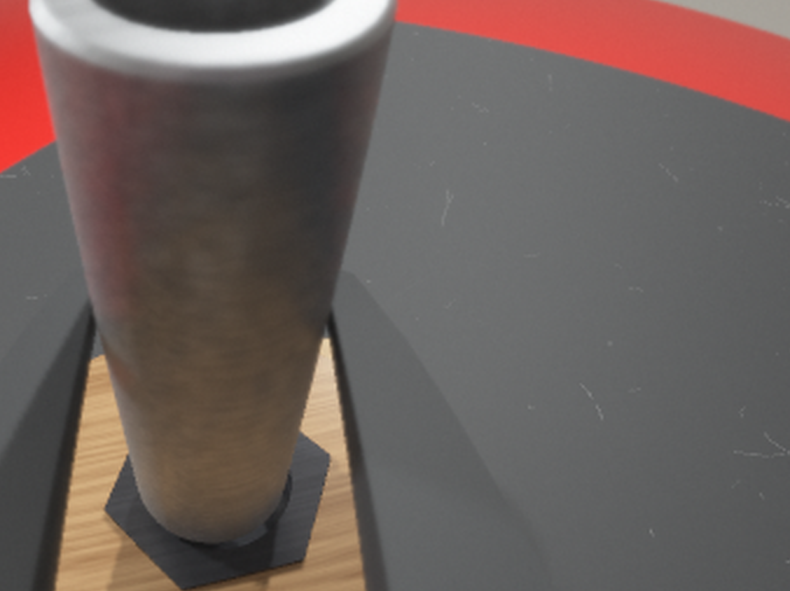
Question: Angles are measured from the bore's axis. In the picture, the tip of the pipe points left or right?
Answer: left
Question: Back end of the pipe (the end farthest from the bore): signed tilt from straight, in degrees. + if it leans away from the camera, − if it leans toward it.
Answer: -9.3°
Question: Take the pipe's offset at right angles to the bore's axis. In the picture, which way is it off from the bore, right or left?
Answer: left
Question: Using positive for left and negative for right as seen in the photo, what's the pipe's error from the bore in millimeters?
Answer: +1 mm
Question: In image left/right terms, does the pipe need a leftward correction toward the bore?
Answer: No
